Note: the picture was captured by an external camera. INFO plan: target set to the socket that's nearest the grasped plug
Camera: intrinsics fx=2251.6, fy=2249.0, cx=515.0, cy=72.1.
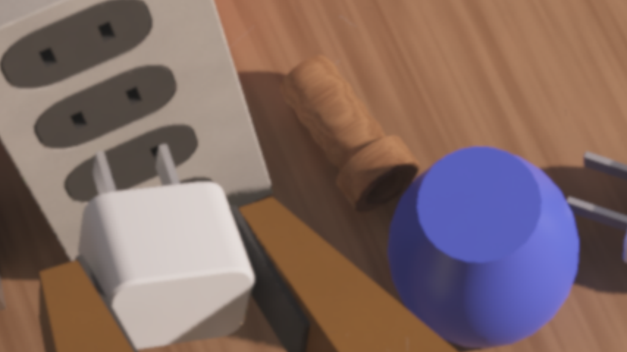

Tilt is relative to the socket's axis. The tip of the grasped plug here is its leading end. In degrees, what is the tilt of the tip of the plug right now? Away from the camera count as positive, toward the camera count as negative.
+17.2°
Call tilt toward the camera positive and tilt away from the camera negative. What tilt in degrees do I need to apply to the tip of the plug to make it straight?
+17.2°
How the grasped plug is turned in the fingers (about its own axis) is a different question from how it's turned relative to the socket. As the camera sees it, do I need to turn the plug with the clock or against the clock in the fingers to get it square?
against
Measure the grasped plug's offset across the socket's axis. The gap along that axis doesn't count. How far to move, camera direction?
2 mm toward the camera.
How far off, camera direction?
2 mm too far from the camera.
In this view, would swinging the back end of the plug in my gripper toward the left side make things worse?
Yes
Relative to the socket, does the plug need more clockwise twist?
No.
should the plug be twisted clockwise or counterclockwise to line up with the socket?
counterclockwise
